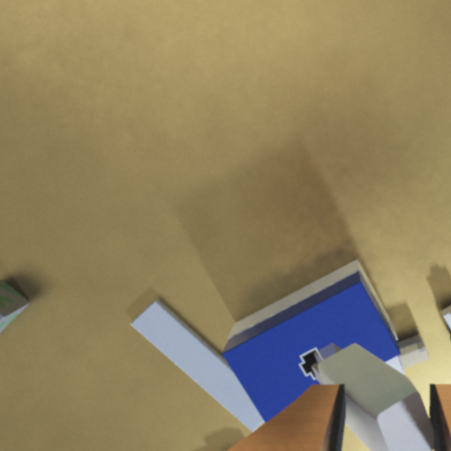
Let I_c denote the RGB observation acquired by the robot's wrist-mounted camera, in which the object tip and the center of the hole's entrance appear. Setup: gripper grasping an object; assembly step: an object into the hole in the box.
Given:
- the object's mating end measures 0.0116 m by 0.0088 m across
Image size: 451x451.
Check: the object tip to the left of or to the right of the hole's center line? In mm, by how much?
5.4 mm right
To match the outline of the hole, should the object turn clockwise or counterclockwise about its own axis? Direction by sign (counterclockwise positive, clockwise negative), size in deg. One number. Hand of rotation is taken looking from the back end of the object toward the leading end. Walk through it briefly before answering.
Across its leading end, its midline runs from [317, 370] to [341, 357]
Matched to the hole, that would run from [317, 372] to [341, 355]
So it's rolled about 8° clockwise
Final answer: +8
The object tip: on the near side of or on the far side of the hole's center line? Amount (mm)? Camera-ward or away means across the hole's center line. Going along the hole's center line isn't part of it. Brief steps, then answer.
Leading end at [329, 363], hole at [314, 363]
Gap along the axis ≈ 64.5 mm
Pushed straight in, it lands at [331, 295]
Its miss has a component of 68.6 px to the near side
Scale that way ≈ 2.12 px/mm
Offset = 68.6 / 2.12 = 32.4 mm
Final answer: 32.4 mm to the near side
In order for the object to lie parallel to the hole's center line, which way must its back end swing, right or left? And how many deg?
19° left
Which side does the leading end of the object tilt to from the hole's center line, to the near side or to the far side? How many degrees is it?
11° to the far side
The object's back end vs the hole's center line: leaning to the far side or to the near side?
near side
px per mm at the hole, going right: 2.2
